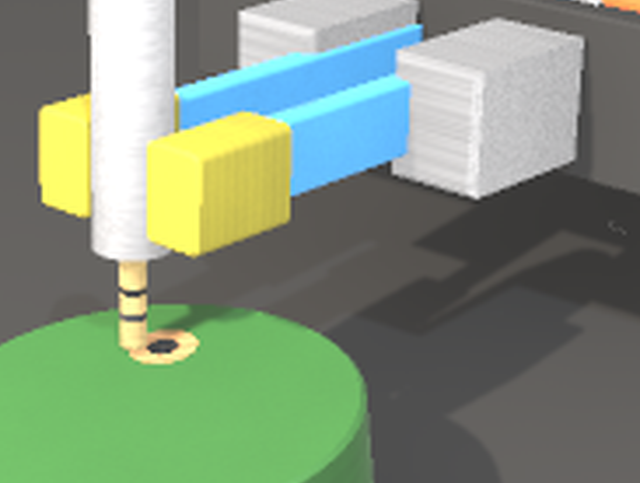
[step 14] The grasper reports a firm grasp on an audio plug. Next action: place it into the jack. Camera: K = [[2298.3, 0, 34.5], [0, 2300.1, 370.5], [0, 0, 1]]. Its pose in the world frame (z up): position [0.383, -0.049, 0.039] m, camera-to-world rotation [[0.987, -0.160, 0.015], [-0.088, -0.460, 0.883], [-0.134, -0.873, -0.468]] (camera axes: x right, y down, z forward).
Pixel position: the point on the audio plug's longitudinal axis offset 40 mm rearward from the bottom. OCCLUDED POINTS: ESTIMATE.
x=132, y=46

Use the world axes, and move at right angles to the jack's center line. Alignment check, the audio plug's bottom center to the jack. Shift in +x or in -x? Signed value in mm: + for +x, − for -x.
3.8

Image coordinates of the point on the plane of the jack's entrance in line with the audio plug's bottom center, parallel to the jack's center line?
x=133, y=349

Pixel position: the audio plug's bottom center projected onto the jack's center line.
x=162, y=344

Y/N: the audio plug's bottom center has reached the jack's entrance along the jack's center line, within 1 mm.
yes

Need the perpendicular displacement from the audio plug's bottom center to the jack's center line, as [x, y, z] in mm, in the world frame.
[3.8, -0.5, 0.0]

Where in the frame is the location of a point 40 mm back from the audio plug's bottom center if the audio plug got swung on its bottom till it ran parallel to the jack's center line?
x=95, y=56

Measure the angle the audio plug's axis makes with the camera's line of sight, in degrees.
66°

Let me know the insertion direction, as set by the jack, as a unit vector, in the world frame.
[0.00, 0.00, -1.00]

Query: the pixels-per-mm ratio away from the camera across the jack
3.6

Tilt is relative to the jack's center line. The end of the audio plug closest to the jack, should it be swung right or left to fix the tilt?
It should be swung right.

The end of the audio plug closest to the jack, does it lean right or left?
It leans left.

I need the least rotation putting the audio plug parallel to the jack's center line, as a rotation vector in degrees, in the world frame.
[3, -7, 0]

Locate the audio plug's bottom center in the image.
x=133, y=347

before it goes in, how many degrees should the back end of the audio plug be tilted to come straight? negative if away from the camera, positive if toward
+4°

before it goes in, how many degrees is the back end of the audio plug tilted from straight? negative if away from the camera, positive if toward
-4°
